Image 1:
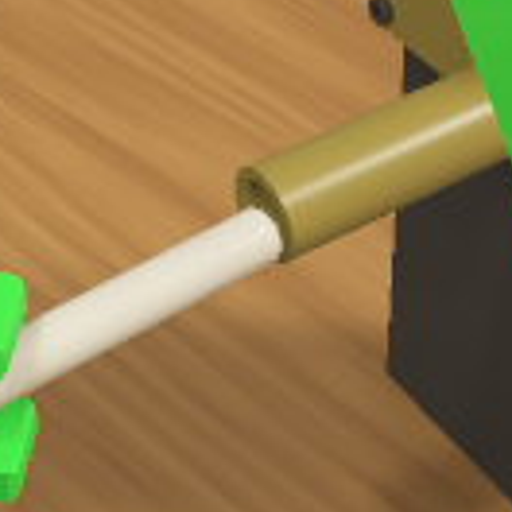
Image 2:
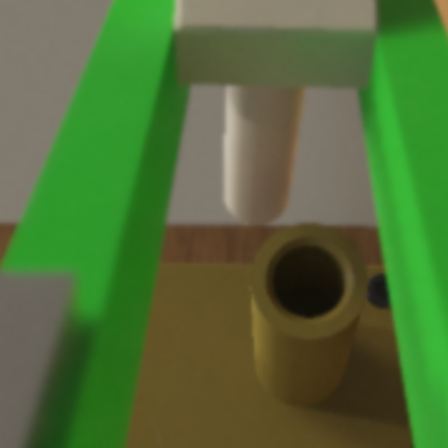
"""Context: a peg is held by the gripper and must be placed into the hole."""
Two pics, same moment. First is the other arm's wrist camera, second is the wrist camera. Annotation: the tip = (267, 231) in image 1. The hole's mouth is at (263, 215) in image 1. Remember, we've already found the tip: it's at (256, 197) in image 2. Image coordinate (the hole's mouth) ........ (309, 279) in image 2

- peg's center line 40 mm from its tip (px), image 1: (55, 343)
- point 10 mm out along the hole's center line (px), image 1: (213, 238)
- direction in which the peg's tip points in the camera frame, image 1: [0.83, -0.36, 0.42]
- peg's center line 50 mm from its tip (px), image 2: (268, 54)
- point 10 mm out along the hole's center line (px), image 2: (311, 263)
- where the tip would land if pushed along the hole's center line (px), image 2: (257, 209)
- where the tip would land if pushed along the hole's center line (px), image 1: (300, 216)
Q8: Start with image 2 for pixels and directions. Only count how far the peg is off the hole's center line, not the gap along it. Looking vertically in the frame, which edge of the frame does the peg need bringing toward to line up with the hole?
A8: The bottom edge
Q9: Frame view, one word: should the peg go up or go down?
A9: down
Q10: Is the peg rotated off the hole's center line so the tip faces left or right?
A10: left
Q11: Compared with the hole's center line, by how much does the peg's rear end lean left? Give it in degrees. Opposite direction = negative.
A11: -2
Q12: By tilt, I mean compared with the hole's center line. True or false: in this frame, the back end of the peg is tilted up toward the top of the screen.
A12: True
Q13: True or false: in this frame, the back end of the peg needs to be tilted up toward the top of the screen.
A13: False
